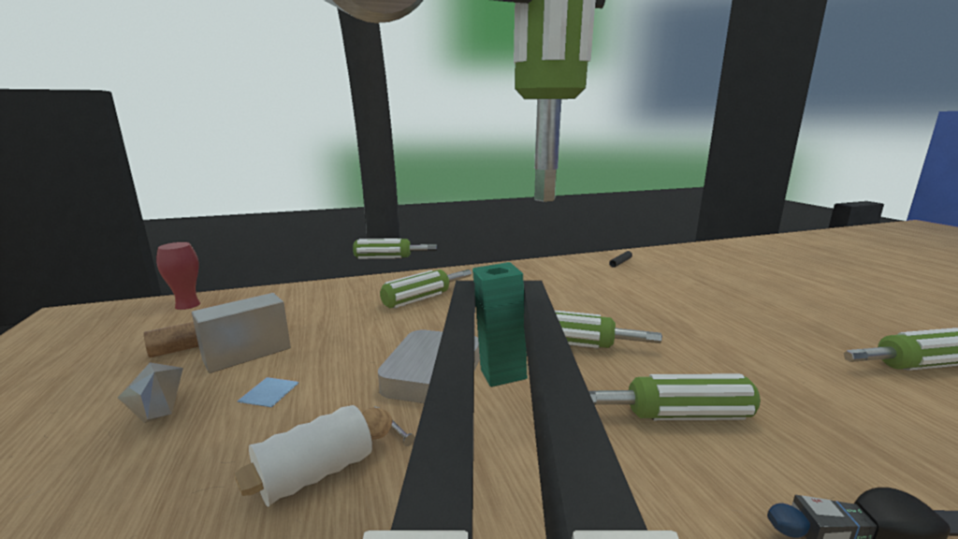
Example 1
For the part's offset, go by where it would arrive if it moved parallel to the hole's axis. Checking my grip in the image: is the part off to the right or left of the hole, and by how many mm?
Right, 16 mm
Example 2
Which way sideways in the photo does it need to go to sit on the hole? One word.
left
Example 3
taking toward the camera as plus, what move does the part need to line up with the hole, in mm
+6 mm
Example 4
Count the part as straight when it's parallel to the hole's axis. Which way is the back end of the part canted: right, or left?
It's canted right.
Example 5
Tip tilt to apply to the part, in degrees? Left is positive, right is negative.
-4°
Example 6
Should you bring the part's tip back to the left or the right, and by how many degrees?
The right, 4°
